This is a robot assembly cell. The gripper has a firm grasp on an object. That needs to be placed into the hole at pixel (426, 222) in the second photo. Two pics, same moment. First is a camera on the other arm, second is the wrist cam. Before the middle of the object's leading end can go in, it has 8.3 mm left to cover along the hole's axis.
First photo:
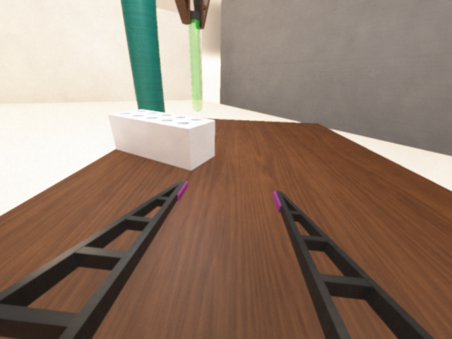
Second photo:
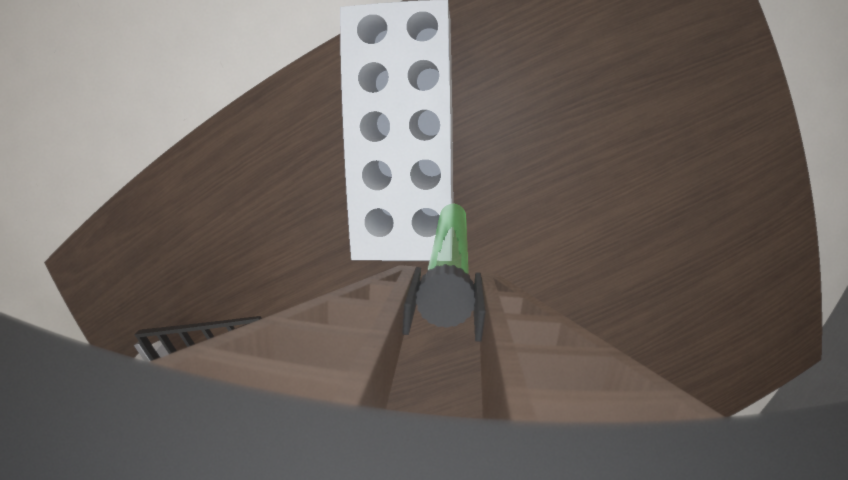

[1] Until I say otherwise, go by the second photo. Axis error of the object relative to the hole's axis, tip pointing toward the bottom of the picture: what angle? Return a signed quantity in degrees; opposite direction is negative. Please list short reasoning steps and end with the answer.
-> Tip at (453, 213)
50 mm back along its center line: (450, 241)
If it were straight, that would be at (450, 242)
The difference has a component of 1.7 px toward the top of the picture
At about 2.37 px/mm, that's 1.7 / 2.37 = 0.7 mm
Its rear end leans asin(0.7 / 50) = 1° that way, so its tip points toward the bottom of the picture
Answer: 1

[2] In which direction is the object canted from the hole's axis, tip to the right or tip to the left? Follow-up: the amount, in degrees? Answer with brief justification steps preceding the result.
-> Tip at (453, 213)
50 mm back along its center line: (450, 241)
If it were straight, that would be at (450, 242)
The difference has a component of 0.2 px to the right
At about 2.48 px/mm, that's 0.2 / 2.48 = 0.1 mm
Its rear end leans asin(0.1 / 50) = 0° that way
Answer: 0°

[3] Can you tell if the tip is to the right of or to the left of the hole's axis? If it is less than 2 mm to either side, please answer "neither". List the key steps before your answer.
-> Tip at (453, 213), hole at (426, 222)
Gap along the axis ≈ 8.3 mm
Pushed straight in, it lands at (453, 210)
Its miss has a component of 26.8 px to the right
Scale that way ≈ 1.87 px/mm
Offset = 26.8 / 1.87 = 14.3 mm
Answer: right

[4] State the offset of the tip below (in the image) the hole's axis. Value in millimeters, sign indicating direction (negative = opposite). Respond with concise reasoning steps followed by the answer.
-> Tip at (453, 213), hole at (426, 222)
Gap along the axis ≈ 8.3 mm
Pushed straight in, it lands at (453, 210)
Its miss has a component of 13.0 px toward the top of the picture
Scale that way ≈ 1.81 px/mm
Offset = 13.0 / 1.81 = 7.2 mm
Answer: -7.2
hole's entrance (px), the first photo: (195, 119)
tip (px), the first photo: (197, 111)
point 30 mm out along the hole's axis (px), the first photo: (194, 95)
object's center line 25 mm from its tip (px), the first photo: (196, 92)
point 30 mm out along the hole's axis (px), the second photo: (421, 238)
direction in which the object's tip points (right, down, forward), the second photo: [0.08, -0.28, 0.96]
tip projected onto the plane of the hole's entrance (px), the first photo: (197, 117)

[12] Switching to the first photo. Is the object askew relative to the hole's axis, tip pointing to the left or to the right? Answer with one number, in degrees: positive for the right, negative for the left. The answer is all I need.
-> 1
